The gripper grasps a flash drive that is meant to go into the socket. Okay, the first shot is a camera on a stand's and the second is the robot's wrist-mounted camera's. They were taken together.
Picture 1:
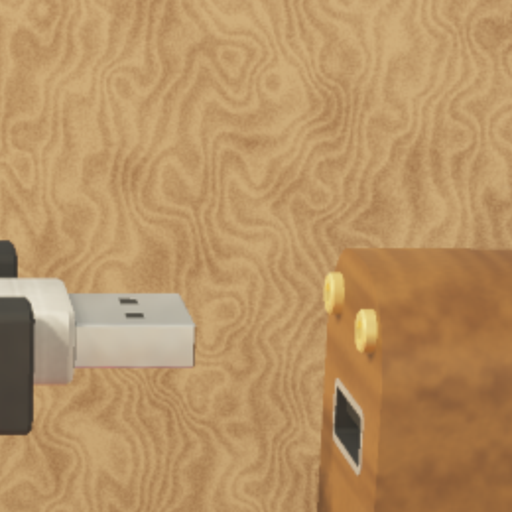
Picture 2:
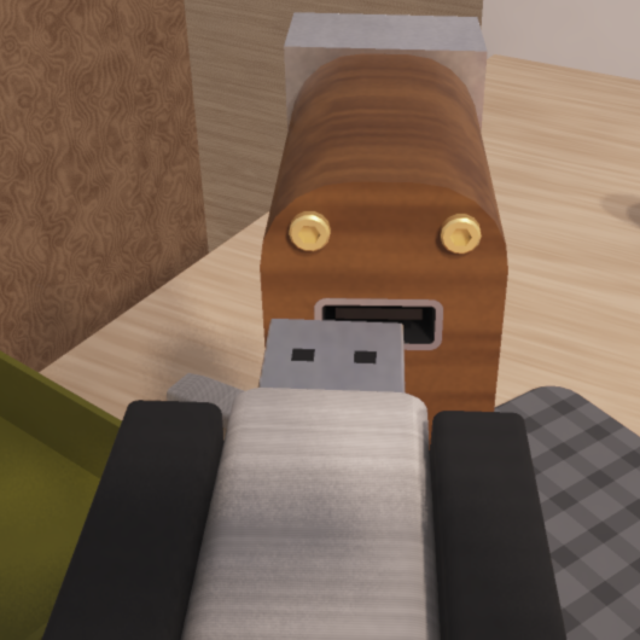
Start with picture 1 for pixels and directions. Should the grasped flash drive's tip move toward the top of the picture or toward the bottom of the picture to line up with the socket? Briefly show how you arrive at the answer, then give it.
Tip at (187, 330), socket at (347, 425)
Gap along the axis ≈ 15.9 mm
Pushed straight in, it lands at (345, 330)
Its miss has a component of 95.6 px toward the top of the picture
Scale that way ≈ 10.0 px/mm
Offset = 95.6 / 10.0 = 9.6 mm
So: down

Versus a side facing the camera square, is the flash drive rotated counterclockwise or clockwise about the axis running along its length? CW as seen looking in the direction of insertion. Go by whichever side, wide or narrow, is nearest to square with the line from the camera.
clockwise

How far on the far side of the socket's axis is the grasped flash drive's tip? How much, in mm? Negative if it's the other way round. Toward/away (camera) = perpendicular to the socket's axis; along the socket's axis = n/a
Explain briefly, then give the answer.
Picture 1: tip at (187, 330), socket at (347, 425)
Picture 2: tip at (336, 339), socket at (378, 324)
Let g be the gap along the axis, d the offset away from picture 1's camera, and s the offset downward in picture 1
s ≈ -9.6 mm
In picture 1 it looks 15.9 mm out along the axis: 0.98 g + 0.21 d = 15.9
In picture 2 it looks -3.8 mm across the axis (right is positive): -0.97 d + 0.26 s = -3.8
Solving: g = 15.9 mm, d = 1.3 mm
So: +1.3

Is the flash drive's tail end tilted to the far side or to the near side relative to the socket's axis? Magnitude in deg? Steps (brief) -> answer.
If it were straight, the flash drive would be seen about 82° from end-on
It's seen about 82° from end-on
Its tail end leans 82 - 82 = 0°
So: 0 deg

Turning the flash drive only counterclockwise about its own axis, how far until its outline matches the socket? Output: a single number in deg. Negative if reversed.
+2
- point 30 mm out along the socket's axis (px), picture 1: (48, 427)
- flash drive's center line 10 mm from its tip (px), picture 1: (87, 330)
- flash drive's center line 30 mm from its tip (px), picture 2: (316, 602)
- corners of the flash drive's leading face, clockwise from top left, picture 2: (270, 316), (403, 322), (400, 362), (271, 357)
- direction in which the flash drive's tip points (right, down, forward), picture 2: [-0.02, -0.54, 0.84]
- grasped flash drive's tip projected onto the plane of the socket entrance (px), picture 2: (343, 254)
